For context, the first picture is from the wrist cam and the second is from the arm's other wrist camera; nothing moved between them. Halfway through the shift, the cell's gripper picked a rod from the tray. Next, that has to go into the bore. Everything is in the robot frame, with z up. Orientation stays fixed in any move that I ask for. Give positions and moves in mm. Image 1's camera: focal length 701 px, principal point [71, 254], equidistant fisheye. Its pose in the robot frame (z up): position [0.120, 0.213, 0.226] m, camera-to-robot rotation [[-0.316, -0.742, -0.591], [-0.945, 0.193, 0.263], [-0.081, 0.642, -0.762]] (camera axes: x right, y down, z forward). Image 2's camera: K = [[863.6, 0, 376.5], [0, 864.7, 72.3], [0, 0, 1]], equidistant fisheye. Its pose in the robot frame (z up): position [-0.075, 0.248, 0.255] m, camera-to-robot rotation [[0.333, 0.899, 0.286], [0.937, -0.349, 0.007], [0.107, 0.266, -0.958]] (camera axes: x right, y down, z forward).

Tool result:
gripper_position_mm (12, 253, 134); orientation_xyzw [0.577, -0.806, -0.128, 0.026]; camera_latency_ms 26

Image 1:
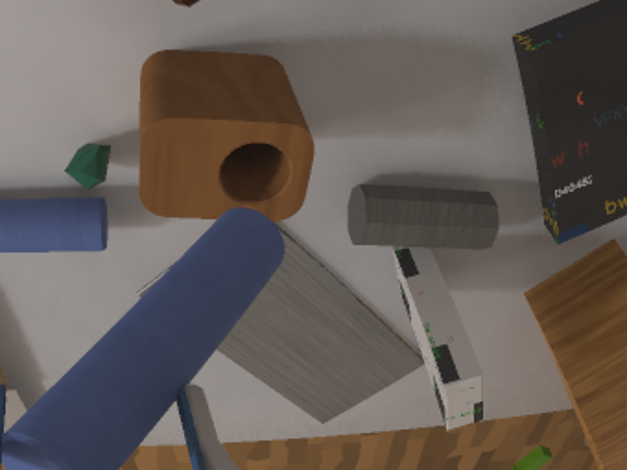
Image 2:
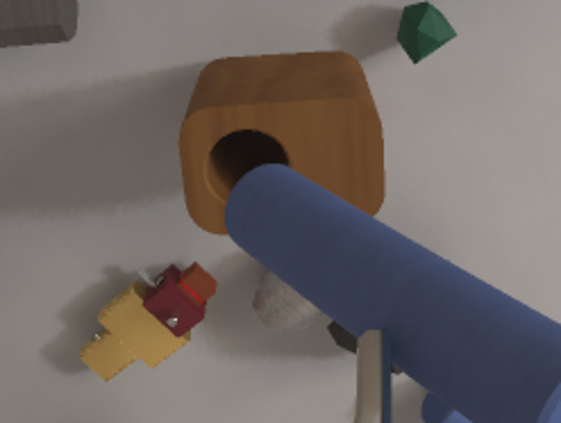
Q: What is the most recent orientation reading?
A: [0.577, -0.806, -0.128, 0.026]
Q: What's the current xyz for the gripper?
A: (12, 253, 134)
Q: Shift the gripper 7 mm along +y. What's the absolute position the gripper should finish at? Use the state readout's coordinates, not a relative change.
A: (12, 260, 134)
